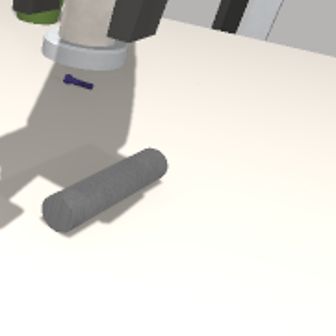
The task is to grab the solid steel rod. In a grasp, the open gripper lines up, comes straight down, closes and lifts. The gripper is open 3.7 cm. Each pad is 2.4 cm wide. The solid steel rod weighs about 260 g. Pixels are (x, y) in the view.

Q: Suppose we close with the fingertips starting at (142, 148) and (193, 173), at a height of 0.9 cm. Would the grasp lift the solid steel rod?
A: No
